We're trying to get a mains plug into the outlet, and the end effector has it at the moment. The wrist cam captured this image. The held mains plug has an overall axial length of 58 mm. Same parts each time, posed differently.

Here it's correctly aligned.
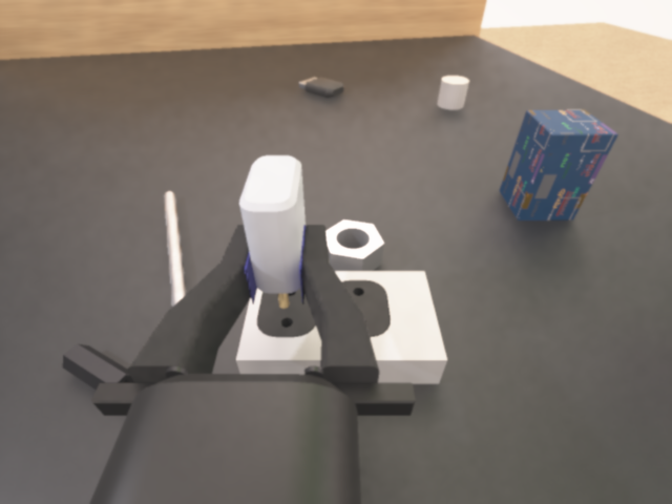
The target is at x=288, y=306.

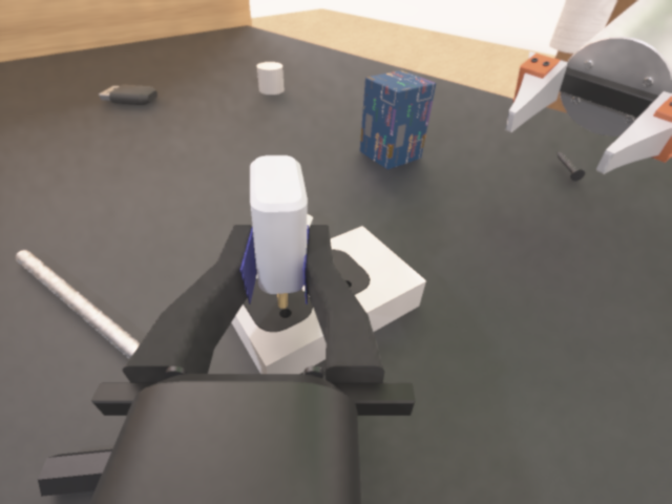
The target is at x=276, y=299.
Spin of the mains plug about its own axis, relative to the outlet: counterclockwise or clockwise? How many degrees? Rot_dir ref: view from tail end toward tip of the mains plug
24° clockwise
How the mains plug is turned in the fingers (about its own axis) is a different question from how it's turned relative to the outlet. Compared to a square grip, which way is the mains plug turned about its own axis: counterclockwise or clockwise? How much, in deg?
10° counterclockwise
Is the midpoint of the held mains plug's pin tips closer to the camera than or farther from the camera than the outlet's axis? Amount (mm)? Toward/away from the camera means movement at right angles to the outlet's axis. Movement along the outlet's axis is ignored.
1.0 mm closer
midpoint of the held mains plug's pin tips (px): x=281, y=289
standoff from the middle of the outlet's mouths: 7.9 mm

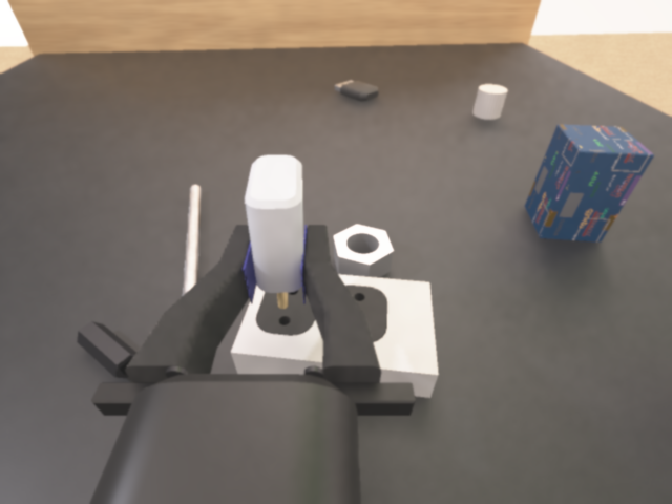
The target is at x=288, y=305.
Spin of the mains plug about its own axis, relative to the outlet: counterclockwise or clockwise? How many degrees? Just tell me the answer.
11° counterclockwise
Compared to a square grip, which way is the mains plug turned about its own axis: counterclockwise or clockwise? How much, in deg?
4° counterclockwise
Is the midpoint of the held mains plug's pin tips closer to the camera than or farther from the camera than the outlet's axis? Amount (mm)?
3.3 mm closer
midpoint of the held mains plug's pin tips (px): x=284, y=289
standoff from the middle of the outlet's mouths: 14.7 mm

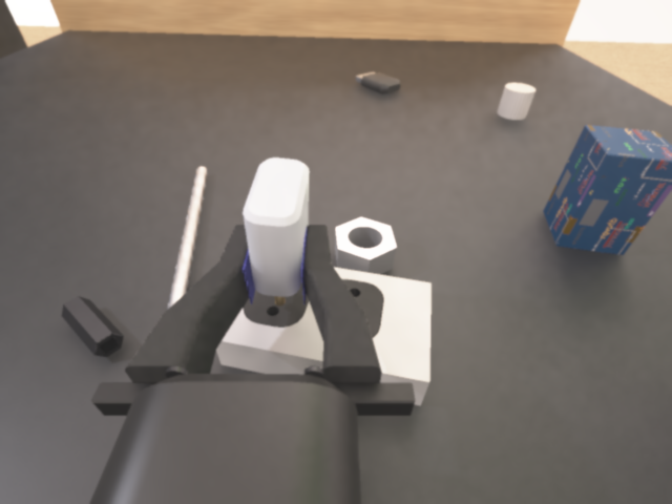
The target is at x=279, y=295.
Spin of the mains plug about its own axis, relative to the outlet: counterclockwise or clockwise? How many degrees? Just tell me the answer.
8° counterclockwise
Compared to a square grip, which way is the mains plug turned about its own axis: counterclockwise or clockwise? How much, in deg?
4° clockwise
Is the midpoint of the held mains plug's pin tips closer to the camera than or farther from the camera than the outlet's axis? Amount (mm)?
2.2 mm farther
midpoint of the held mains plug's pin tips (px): x=283, y=285
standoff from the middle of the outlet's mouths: 3.9 mm

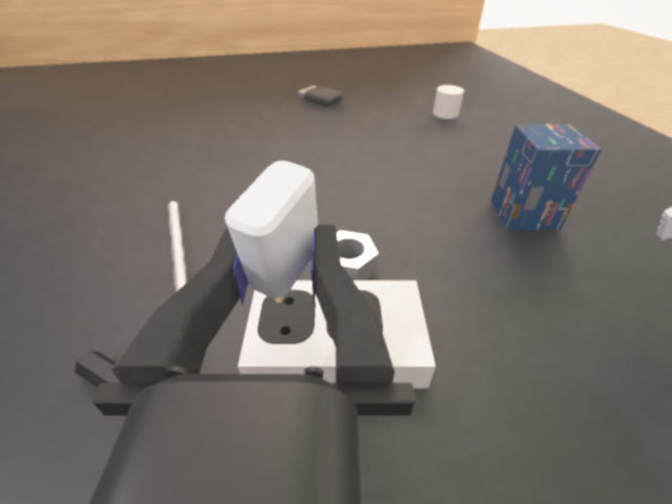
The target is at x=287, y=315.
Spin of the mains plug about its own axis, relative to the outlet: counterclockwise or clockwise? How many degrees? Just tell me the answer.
27° clockwise
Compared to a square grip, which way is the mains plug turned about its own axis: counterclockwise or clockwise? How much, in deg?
27° clockwise
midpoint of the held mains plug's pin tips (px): x=290, y=282
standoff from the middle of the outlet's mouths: 23.2 mm

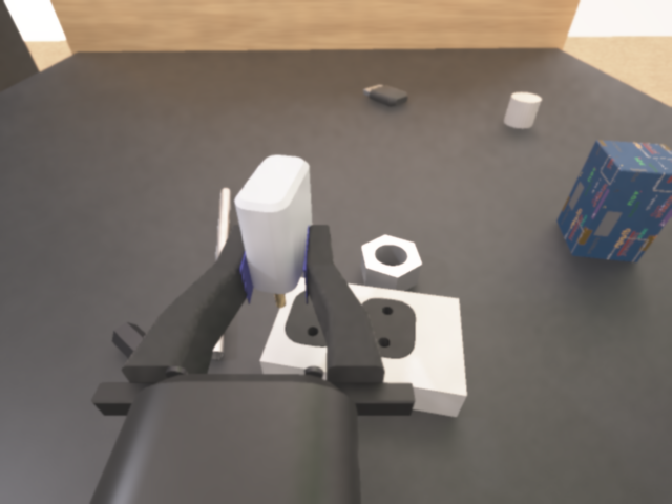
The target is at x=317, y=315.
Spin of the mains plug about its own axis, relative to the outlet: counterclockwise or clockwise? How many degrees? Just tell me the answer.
1° clockwise
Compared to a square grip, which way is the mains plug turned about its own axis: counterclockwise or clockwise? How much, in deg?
12° clockwise
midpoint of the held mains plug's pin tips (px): x=287, y=289
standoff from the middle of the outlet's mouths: 19.7 mm

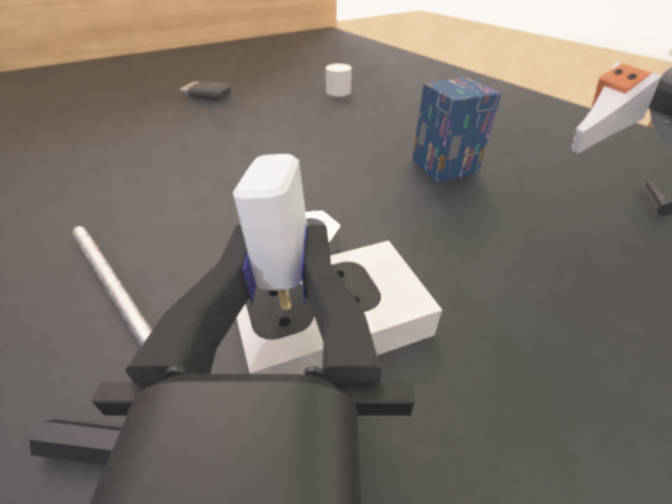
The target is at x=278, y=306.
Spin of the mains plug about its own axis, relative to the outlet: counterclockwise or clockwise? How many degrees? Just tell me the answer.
25° clockwise
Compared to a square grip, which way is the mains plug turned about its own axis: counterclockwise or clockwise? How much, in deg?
4° clockwise
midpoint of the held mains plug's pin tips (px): x=290, y=292
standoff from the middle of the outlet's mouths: 8.7 mm

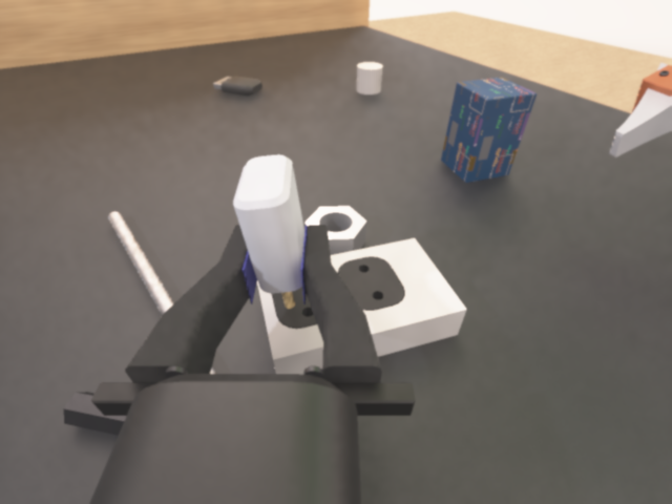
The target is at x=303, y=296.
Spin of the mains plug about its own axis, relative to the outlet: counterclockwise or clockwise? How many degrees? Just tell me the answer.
14° clockwise
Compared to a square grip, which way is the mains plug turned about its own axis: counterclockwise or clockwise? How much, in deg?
3° counterclockwise
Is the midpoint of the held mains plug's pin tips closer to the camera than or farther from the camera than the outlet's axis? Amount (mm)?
0.8 mm closer
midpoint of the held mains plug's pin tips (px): x=291, y=289
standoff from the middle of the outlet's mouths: 6.5 mm
